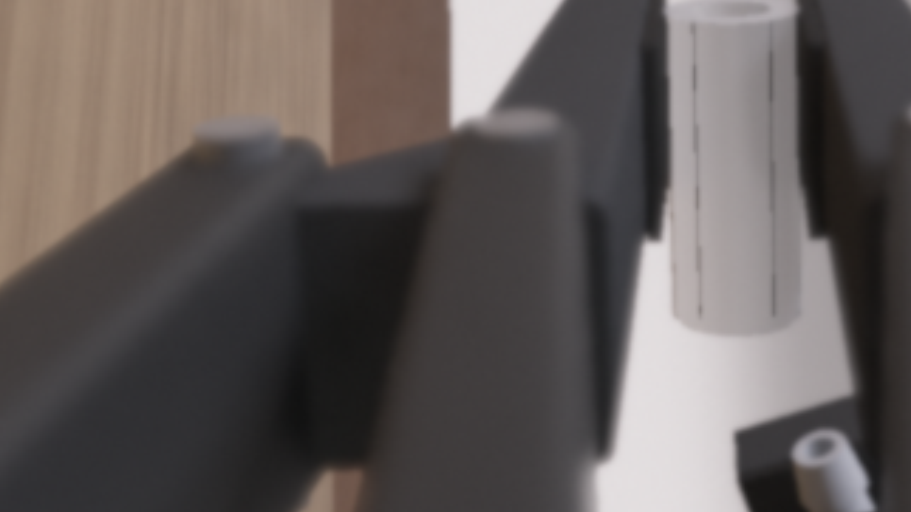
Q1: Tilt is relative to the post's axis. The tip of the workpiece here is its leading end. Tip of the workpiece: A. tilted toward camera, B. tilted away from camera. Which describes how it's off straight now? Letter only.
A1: A

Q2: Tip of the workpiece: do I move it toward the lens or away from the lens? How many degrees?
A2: Away from the lens, 7°

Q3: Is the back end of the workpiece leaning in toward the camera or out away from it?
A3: away

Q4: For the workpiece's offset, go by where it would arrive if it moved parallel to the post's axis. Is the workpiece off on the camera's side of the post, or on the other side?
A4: the other side

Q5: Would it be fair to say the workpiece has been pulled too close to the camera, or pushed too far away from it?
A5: pushed

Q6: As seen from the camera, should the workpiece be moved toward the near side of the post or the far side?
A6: near

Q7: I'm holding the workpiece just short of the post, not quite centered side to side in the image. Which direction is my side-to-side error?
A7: Leftward.

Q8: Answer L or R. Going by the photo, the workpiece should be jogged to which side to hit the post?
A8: R

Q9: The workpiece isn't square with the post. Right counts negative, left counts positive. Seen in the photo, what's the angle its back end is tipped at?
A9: -17°

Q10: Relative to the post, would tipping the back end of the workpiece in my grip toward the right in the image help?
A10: No

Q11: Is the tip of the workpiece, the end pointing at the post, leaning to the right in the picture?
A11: No
